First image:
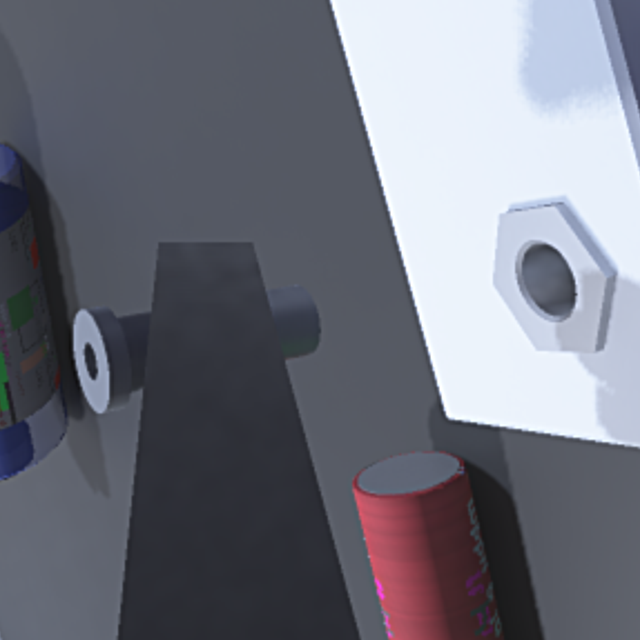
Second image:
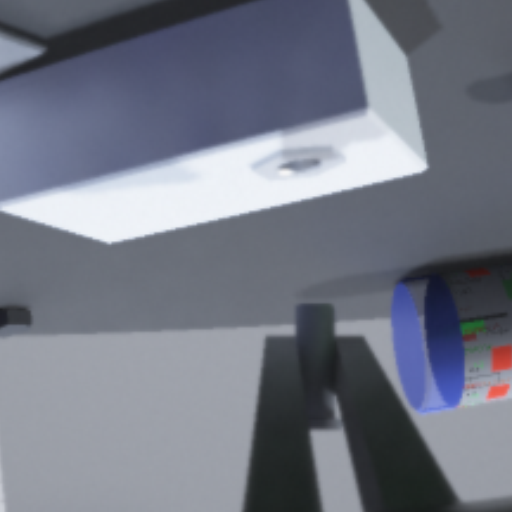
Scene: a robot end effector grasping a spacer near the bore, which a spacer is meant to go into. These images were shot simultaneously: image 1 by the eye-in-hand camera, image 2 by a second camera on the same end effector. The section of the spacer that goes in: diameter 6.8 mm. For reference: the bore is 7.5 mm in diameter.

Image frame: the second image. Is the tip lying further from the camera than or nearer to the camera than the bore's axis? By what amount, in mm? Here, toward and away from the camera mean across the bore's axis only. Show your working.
The second image: tip at [314, 305], bore at [299, 166]
The first image: tip at [301, 320], bore at [545, 281]
Let g be the gap along the axis, d the offset away from the second image's camera, and s the offset to the right in the second image
s ≈ -0.9 mm
In the second image it looks 24.0 mm out along the axis: 0.96 g + 0.28 d = 24.0
In the first image it looks -4.3 mm across the axis (down is positive): -0.48 d + 0.88 s = -4.3
Solving: g = 22.9 mm, d = 7.3 mm
Answer: further, 7.3 mm
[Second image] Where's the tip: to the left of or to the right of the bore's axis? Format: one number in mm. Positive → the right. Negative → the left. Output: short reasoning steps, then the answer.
Tip at [314, 305], bore at [299, 166]
Gap along the axis ≈ 22.8 mm
Pushed straight in, it lands at [296, 179]
Its miss has a component of 4.9 px to the left
Scale that way ≈ 5.78 px/mm
Offset = 4.9 / 5.78 = 0.8 mm
Answer: -0.8
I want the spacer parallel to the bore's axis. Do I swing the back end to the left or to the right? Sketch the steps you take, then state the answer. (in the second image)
Tip at [314, 305]
20 mm back along its center line: [315, 422]
If it were straight, that would be at [331, 421]
The difference has a component of 16.2 px to the left
At about 5.95 px/mm, that's 16.2 / 5.95 = 2.7 mm
Its back end leans asin(2.7 / 20) = 8° that way, so its tip points to the right
Answer: right
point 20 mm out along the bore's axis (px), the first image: [371, 343]
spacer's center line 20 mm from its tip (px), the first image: [105, 358]
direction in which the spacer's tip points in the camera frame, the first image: [0.91, -0.15, 0.38]
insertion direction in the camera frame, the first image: [0.90, -0.28, 0.34]
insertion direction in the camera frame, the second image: [-0.13, -0.94, 0.31]
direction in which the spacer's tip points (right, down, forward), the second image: [0.01, -0.95, 0.31]
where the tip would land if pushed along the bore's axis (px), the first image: [492, 254]
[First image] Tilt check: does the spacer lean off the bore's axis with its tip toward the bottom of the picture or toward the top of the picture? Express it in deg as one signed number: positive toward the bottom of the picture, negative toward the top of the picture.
+7
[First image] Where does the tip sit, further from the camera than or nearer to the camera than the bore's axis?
further
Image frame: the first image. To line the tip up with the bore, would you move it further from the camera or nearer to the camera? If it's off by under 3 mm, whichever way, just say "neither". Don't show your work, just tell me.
nearer
